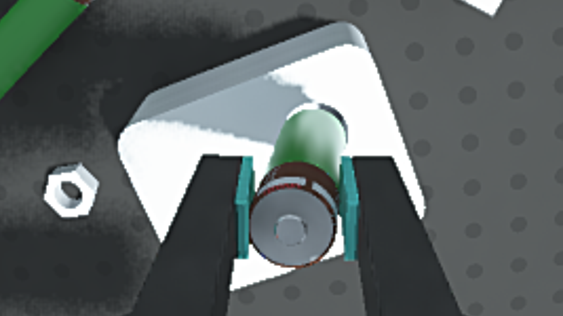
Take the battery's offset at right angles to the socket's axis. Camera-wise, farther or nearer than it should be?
Nearer

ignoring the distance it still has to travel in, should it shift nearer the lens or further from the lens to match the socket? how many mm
further from the lens, 2.8 mm

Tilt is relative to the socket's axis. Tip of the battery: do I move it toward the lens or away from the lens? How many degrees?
Toward the lens, 4°

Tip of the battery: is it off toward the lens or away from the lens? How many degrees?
Away from the lens, 4°

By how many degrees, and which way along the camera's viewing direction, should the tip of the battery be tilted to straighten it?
4° toward the camera

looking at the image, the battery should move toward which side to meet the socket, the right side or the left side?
the right side

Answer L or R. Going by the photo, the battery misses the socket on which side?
L

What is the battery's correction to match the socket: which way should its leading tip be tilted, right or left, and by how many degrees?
Left, 5 degrees

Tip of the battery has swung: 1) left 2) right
2

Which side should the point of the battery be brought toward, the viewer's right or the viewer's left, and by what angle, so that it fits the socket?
The viewer's left, 5°
